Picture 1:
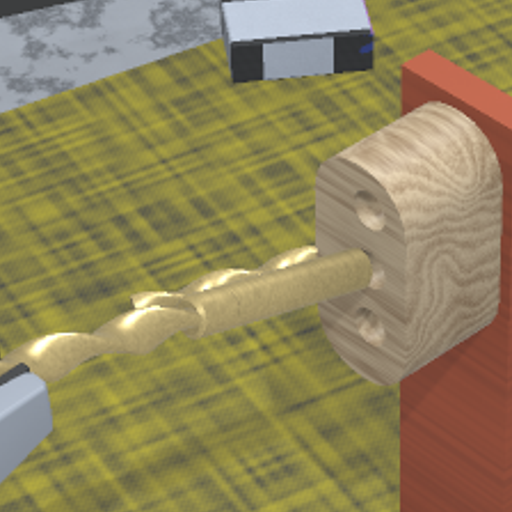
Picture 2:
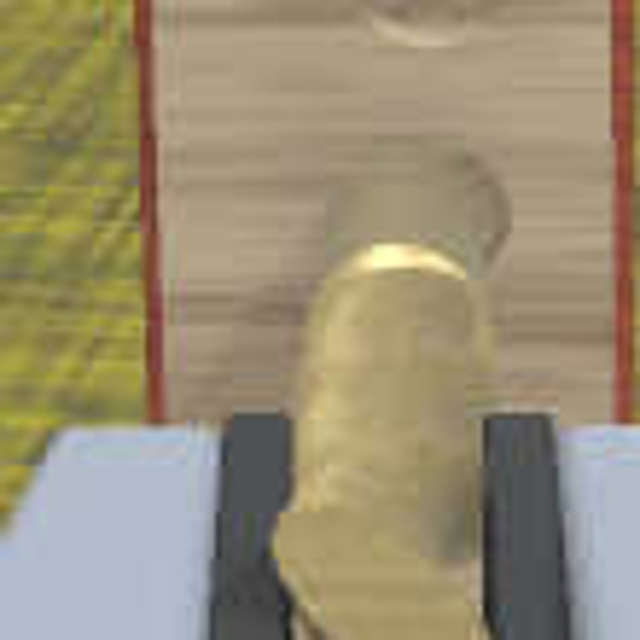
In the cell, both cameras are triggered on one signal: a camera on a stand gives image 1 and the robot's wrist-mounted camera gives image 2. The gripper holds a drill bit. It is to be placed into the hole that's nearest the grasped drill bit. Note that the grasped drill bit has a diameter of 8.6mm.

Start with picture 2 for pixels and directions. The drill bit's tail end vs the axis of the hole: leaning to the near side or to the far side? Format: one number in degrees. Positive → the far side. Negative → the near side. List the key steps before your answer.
If it were straight, the drill bit would be seen about 22° from end-on
It's seen about 7° from end-on
Its tail end leans 22 - 7 = 15° to the near side, so its leading end points to the far side
Answer: -15
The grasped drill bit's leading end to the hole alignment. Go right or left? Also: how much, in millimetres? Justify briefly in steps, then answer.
Leading end at [404, 224], hole at [433, 218]
Gap along the axis ≈ 1.1 mm
Pushed straight in, it lands at [404, 217]
Its miss has a component of 29.0 px left
Scale that way ≈ 17.25 px/mm
Offset = 29.0 / 17.25 = 1.7 mm
Answer: Right, 1.7 mm
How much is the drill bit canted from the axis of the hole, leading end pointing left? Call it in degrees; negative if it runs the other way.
0
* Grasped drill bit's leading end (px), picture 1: [360, 267]
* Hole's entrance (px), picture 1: [369, 269]
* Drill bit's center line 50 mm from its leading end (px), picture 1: [173, 322]
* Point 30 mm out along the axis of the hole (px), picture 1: [258, 336]
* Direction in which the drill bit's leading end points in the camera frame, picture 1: [0.69, -0.18, 0.70]
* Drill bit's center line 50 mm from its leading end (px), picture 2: [397, 354]
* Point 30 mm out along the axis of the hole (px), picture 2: [441, 444]
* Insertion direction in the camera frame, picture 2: [-0.01, -0.22, 0.98]
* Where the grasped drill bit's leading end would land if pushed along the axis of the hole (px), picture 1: [363, 265]
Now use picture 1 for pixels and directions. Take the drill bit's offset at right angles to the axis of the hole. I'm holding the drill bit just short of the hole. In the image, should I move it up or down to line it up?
down
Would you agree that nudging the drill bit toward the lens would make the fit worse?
No
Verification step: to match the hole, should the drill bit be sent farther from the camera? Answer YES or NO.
NO
